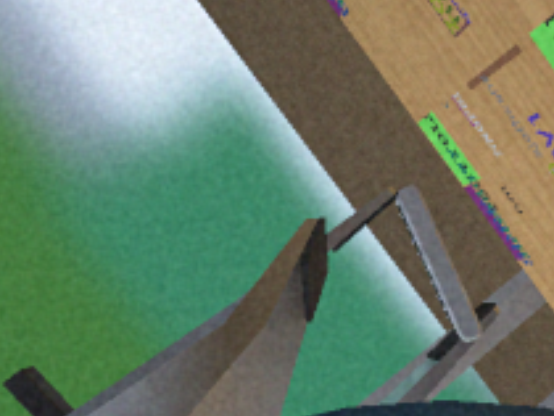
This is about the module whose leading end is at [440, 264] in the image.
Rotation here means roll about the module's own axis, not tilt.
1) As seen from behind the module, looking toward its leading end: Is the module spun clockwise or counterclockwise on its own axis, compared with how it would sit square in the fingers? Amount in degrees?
Counterclockwise, 17°

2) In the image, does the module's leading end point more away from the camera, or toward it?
Toward

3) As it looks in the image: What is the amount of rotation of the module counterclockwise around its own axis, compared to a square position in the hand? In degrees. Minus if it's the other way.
-17

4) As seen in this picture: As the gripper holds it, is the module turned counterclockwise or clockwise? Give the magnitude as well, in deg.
Clockwise, 17°

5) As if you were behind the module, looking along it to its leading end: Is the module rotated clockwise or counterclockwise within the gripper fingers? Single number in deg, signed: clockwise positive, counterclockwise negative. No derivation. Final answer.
-17
